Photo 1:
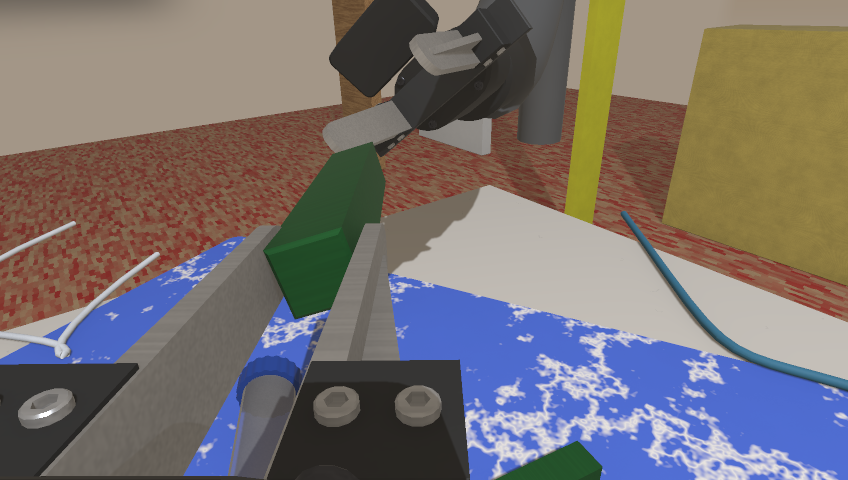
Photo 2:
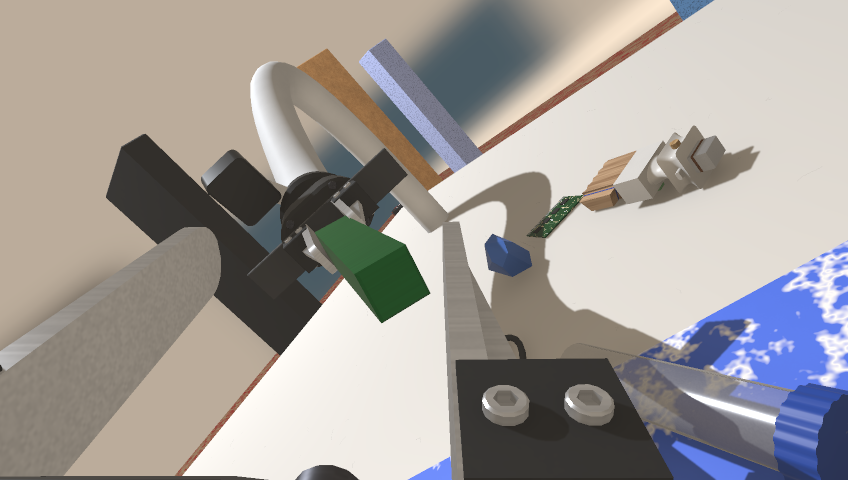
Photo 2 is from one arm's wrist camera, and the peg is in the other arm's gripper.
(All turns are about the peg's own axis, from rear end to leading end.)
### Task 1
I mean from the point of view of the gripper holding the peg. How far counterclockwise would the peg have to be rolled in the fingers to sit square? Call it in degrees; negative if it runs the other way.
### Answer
-15
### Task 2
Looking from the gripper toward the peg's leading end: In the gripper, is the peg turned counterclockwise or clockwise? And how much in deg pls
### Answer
Counterclockwise, 15 deg
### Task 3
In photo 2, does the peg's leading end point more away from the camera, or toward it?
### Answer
Toward
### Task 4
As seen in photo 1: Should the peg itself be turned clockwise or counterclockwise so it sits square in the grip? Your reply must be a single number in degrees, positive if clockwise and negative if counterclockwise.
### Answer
15
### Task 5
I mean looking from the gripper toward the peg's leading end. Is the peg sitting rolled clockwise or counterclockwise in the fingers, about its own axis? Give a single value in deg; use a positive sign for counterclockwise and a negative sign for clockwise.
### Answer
15
